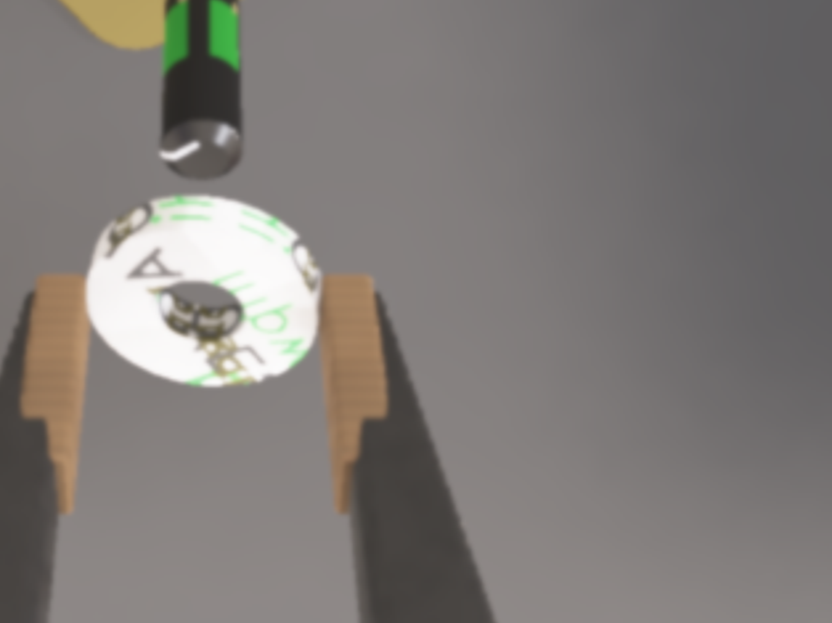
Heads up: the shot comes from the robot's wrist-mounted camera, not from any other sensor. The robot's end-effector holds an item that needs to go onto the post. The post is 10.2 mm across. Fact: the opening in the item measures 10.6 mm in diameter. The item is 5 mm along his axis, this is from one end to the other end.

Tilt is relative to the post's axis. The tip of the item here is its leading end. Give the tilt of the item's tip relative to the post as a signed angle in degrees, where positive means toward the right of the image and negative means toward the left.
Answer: +8°

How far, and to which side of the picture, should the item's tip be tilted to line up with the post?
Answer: 8° to the left

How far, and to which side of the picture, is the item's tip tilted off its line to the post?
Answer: 8° to the right

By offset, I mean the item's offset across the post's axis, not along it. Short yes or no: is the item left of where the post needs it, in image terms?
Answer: No

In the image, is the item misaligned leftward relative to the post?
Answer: No

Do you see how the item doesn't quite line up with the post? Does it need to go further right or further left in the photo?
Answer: It needs to go further left.
